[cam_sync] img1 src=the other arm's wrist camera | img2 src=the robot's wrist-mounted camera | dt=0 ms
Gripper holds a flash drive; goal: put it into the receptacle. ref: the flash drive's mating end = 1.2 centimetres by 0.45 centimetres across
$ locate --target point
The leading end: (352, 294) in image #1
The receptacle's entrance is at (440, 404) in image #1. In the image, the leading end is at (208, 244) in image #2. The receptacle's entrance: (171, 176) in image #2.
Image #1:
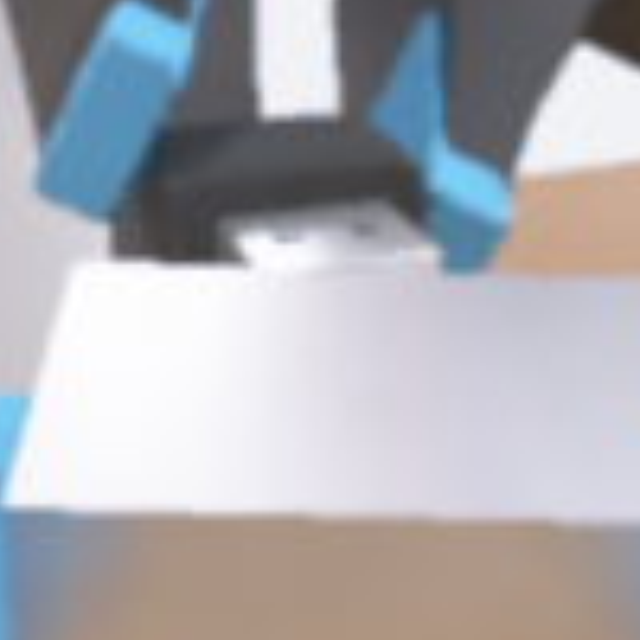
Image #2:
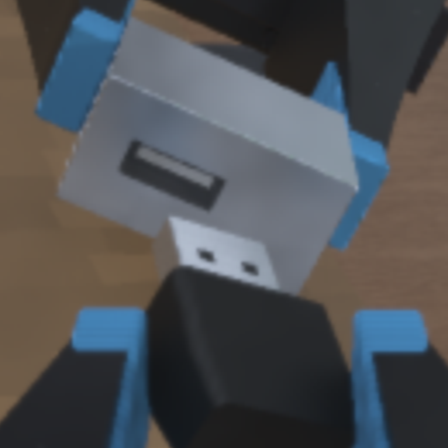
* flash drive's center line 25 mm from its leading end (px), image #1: (255, 191)
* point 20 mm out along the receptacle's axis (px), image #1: (433, 259)
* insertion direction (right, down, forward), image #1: [-0.02, 0.39, -0.92]
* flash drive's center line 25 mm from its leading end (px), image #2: (258, 411)
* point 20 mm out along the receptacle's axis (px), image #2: (159, 248)
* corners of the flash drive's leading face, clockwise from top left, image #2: (168, 213), (264, 243), (245, 273), (150, 245)
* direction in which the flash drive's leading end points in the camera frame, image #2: [-0.22, -0.60, 0.77]
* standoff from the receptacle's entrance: 14.3 mm
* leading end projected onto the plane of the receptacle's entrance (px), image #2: (212, 193)
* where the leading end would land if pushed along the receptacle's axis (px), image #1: (348, 401)
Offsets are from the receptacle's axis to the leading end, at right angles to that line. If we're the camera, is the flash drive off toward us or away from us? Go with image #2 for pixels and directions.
away from us
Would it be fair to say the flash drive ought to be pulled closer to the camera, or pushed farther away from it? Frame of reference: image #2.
pulled
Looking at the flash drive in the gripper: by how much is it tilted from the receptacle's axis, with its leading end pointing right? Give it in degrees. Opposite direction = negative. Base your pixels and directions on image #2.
-14
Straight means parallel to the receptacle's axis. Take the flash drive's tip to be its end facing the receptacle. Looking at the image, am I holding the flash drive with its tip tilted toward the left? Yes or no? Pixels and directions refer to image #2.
Yes
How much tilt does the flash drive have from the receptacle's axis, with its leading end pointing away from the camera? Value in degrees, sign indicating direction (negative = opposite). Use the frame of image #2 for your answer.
-13
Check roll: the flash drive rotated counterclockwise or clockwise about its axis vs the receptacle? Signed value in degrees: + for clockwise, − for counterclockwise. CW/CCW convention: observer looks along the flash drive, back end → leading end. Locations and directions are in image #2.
2
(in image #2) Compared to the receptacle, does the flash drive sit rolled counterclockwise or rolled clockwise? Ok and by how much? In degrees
clockwise, 2°
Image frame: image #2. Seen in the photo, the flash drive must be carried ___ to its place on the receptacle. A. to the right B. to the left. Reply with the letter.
B
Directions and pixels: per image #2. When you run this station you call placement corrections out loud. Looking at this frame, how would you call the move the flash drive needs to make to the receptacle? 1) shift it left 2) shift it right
1
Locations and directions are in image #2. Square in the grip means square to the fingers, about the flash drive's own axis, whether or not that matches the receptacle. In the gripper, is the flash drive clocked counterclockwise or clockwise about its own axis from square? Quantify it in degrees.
clockwise, 29°
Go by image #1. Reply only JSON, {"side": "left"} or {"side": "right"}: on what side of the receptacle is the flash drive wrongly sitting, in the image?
{"side": "left"}
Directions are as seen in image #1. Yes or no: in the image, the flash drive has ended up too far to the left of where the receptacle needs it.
Yes
